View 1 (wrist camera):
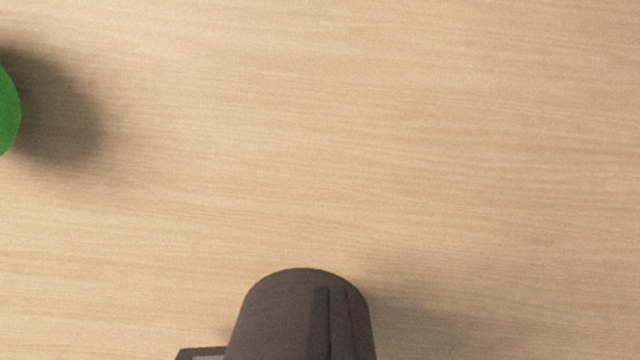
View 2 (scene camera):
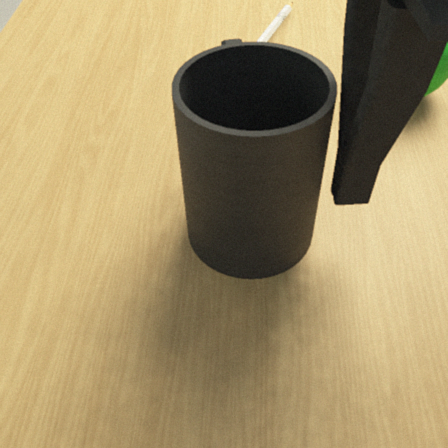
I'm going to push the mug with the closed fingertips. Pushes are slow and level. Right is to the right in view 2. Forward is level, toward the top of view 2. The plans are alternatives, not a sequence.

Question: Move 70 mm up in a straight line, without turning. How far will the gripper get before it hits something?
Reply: All the way

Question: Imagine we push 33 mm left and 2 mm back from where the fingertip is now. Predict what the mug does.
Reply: It slides, and turns clockwise by about 10° (seen from above).
